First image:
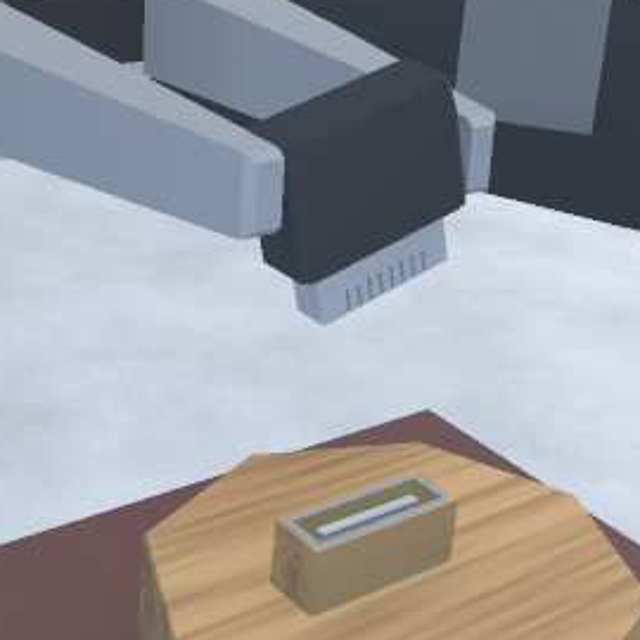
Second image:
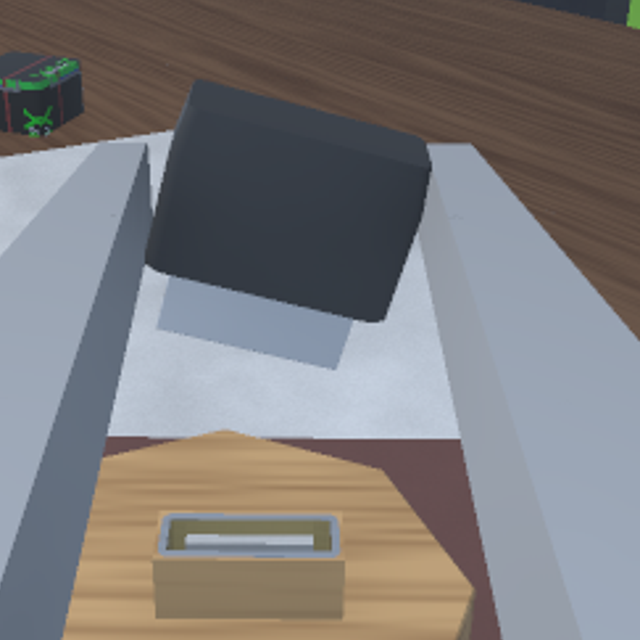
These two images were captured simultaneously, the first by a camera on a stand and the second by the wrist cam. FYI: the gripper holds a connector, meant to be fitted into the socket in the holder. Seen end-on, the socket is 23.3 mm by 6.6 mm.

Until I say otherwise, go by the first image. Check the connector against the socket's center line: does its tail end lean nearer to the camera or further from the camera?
Nearer

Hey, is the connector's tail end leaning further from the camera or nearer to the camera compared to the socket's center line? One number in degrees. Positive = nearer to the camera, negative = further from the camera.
10

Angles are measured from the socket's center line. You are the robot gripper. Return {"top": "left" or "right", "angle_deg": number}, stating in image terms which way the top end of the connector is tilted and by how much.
{"top": "left", "angle_deg": 11}

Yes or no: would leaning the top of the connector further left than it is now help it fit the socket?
no

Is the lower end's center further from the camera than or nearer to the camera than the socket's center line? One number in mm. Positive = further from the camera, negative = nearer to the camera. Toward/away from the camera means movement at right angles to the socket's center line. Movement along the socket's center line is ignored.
2.8

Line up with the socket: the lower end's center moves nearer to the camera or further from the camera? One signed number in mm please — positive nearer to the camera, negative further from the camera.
2.8
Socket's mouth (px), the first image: [369, 509]
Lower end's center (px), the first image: [374, 285]
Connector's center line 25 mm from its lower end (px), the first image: [353, 130]
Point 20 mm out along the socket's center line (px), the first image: [382, 390]
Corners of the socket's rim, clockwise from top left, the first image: [292, 521], [414, 478], [441, 497], [319, 542]
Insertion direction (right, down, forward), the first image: [-0.12, 0.93, 0.35]
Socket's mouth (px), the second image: [249, 535]
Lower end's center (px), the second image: [247, 337]
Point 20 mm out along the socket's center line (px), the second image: [248, 419]
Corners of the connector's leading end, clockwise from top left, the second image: [160, 304], [334, 345], [335, 371], [155, 329]
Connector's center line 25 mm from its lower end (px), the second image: [301, 157]
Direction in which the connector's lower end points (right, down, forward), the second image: [-0.26, 0.86, 0.44]
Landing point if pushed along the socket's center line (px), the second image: [249, 554]
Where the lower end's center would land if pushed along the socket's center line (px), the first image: [352, 497]

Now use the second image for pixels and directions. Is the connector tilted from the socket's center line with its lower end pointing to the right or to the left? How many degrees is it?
Left, 15°

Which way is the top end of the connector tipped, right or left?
It's tipped right.

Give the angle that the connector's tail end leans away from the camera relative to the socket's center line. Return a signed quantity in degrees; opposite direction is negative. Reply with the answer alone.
-1

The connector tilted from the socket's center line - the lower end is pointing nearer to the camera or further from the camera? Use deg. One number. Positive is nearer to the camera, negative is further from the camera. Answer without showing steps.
-1
